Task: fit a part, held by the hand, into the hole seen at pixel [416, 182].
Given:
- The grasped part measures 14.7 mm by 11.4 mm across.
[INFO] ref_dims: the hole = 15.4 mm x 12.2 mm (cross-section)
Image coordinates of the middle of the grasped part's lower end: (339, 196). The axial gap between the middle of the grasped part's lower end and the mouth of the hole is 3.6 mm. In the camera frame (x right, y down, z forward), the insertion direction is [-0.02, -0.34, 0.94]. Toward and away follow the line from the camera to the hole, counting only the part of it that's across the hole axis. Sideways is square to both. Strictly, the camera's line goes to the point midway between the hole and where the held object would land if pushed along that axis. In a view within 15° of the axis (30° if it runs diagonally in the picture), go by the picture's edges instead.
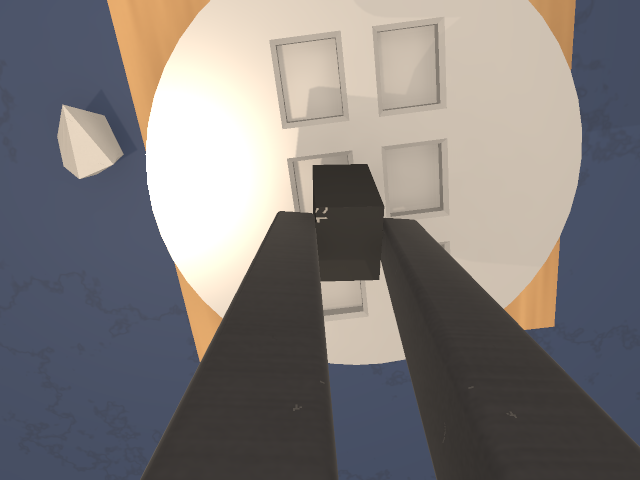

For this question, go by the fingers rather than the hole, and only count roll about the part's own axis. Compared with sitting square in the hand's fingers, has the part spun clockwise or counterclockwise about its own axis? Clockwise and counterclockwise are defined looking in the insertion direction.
counterclockwise
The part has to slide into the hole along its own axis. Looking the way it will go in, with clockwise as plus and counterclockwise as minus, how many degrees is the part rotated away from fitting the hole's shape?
+6°
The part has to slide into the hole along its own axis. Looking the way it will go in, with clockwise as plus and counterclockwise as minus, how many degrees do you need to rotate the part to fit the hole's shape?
-6°
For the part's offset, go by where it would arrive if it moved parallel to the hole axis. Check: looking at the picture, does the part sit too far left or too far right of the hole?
Too far left
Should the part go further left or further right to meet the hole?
right
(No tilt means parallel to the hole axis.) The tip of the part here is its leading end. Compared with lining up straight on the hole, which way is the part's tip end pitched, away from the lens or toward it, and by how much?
Toward the lens, 8°
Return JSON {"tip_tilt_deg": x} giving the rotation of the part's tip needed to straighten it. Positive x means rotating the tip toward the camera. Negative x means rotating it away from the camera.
{"tip_tilt_deg": -8}
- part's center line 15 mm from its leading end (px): (345, 228)
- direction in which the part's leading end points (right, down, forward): [-0.04, -0.47, 0.88]
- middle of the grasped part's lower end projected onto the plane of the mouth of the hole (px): (338, 192)
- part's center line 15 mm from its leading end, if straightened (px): (344, 218)
